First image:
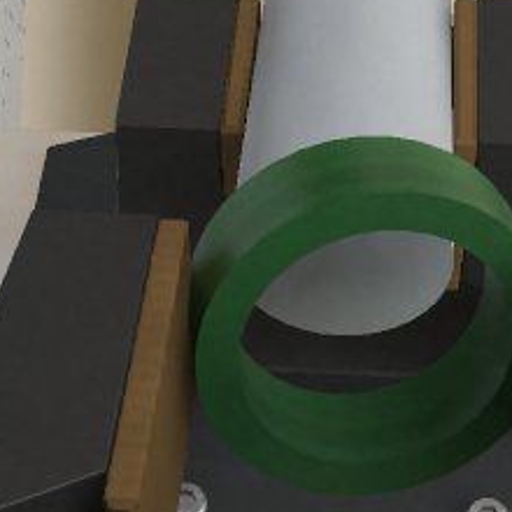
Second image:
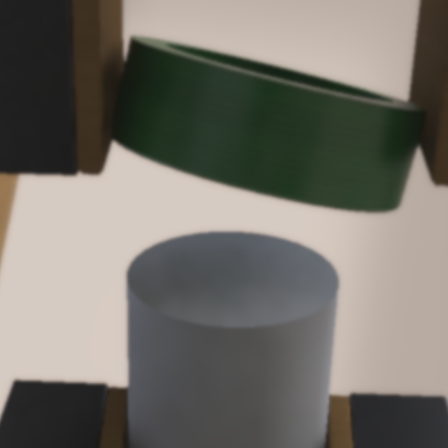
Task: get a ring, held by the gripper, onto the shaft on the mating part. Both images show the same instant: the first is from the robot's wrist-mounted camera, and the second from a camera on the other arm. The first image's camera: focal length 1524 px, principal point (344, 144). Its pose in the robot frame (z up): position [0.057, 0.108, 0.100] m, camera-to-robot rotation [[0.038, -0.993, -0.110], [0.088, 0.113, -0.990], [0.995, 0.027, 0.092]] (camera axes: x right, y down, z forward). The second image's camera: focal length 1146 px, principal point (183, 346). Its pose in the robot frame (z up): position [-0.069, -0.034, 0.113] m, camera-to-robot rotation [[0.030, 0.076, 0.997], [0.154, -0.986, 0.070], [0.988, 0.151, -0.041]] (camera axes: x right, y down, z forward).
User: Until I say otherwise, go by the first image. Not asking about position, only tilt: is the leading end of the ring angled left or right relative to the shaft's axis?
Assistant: left
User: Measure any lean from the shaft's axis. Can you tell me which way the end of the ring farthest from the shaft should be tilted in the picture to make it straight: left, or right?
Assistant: Left
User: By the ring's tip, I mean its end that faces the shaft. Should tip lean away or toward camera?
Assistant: toward
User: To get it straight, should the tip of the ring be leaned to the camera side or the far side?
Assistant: Lean it 14° to the camera side.
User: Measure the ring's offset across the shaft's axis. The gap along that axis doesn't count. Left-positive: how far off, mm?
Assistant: -1 mm
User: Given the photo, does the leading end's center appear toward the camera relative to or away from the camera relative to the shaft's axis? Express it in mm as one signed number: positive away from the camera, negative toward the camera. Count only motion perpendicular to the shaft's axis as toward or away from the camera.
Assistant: -5
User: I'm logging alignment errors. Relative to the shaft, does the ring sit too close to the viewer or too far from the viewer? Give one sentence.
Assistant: It sits too close to the viewer.
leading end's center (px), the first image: (357, 286)
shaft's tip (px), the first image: (340, 259)
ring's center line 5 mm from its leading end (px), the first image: (368, 322)
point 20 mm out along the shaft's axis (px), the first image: (327, 448)
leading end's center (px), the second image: (254, 170)
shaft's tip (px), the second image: (232, 275)
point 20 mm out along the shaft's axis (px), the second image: (240, 55)
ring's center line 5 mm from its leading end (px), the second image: (268, 115)
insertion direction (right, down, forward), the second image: [-0.01, 0.86, 0.51]
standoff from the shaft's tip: 8 mm
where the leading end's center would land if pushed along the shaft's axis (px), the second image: (250, 251)
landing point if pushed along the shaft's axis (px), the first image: (361, 216)
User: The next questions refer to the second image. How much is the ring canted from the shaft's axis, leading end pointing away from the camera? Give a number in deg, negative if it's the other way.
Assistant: -14
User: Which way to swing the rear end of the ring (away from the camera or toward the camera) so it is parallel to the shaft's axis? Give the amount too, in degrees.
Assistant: 14° toward
